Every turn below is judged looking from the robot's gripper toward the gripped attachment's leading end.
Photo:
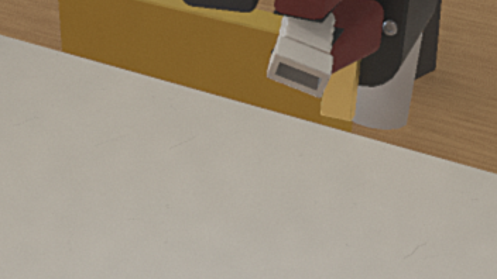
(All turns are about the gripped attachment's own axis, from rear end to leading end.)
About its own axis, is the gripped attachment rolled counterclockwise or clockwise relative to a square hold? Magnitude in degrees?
counterclockwise, 17.6°
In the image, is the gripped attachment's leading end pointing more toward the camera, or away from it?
toward
